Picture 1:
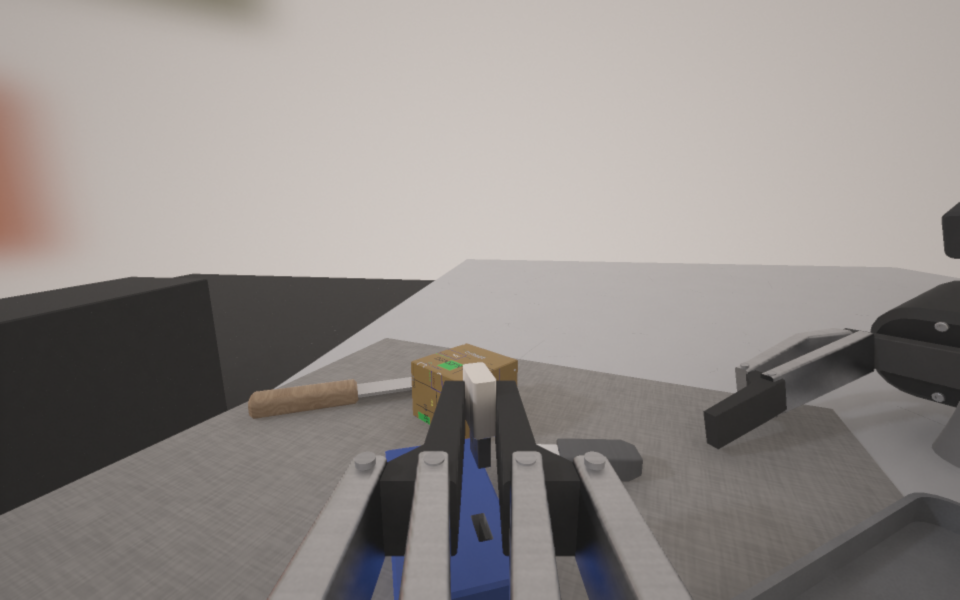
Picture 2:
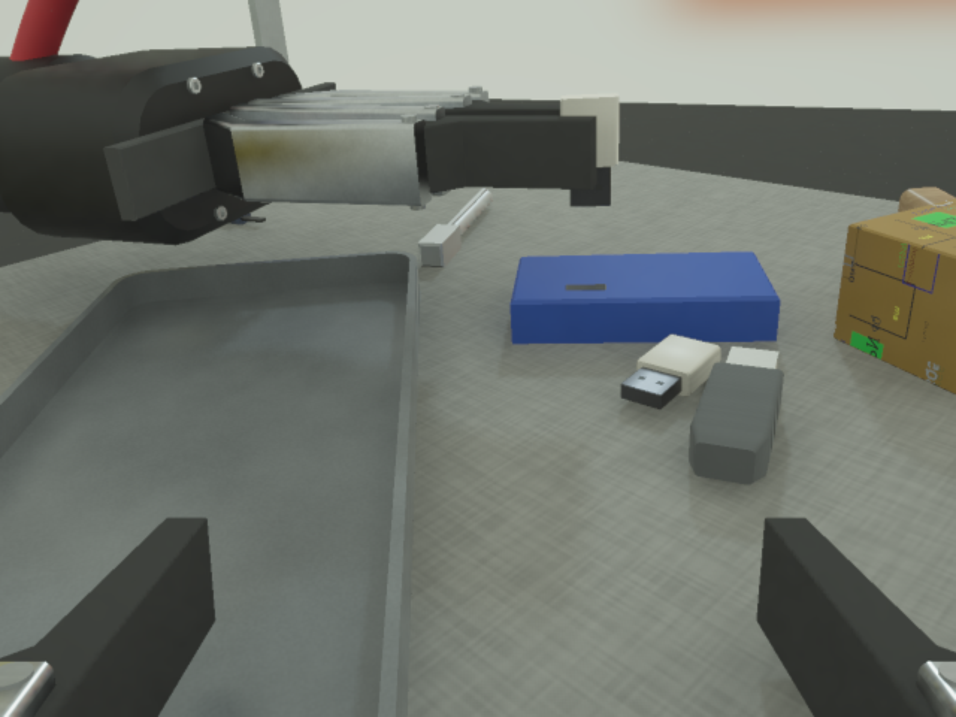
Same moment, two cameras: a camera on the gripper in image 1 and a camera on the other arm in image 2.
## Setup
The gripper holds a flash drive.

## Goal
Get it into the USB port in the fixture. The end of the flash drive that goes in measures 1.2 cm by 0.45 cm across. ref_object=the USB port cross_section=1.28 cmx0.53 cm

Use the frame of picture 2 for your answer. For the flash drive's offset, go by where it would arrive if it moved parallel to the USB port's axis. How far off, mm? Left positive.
-2 mm
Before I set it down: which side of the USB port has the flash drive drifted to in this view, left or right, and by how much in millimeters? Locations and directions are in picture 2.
Right, 2 millimeters
